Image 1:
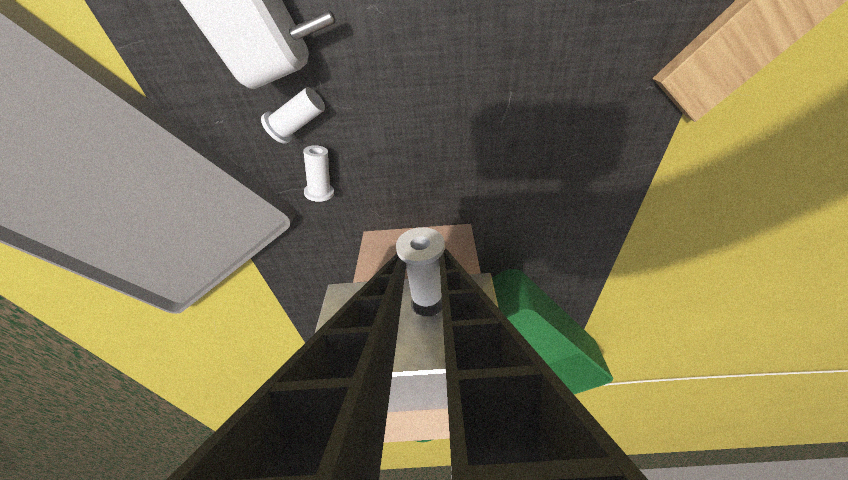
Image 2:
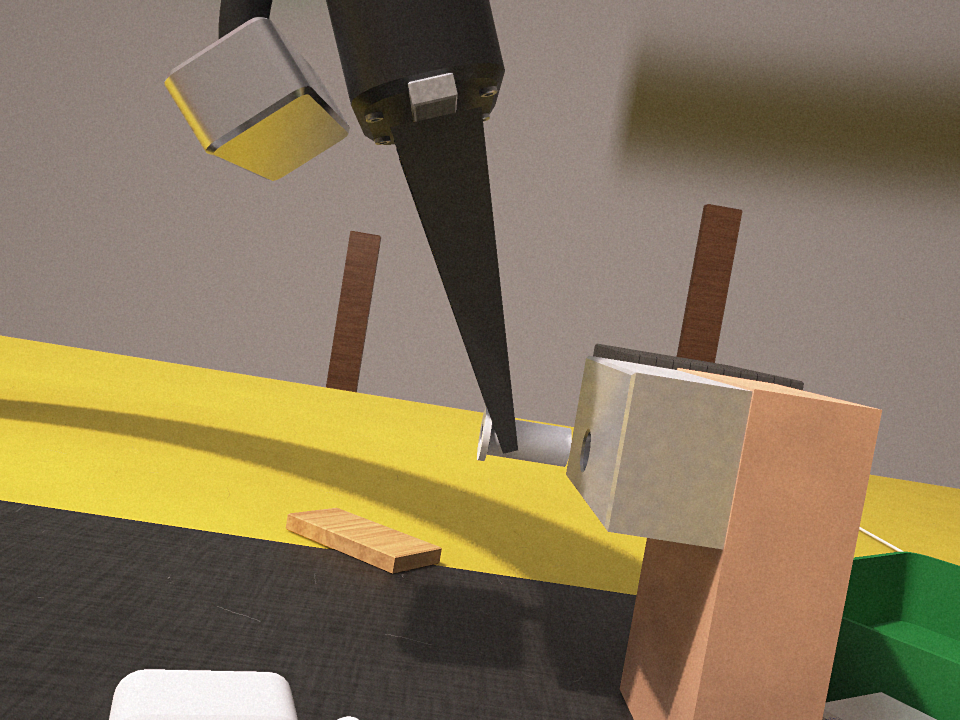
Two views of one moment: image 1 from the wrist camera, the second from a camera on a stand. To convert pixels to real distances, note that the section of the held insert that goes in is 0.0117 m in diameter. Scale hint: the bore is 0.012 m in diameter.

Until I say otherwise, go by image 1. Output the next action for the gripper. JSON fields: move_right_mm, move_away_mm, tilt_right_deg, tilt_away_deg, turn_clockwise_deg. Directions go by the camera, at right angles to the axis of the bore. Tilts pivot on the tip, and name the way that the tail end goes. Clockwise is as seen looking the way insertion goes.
{"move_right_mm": 0.0, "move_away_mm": 0.0, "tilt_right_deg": 0, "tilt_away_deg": 0, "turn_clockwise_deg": 0}
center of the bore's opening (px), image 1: [427, 302]
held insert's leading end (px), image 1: [426, 293]
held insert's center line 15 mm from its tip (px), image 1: [423, 266]
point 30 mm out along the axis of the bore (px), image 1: [420, 246]
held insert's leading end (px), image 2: [567, 447]
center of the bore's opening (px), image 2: [585, 450]
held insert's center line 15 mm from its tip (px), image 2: [518, 439]
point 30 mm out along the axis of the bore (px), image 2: [487, 435]
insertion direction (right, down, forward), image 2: [0.99, 0.16, 0.06]
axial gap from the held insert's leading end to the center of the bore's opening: 5.6 mm
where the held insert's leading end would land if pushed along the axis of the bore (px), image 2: [585, 450]
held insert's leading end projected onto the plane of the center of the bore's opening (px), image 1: [427, 302]
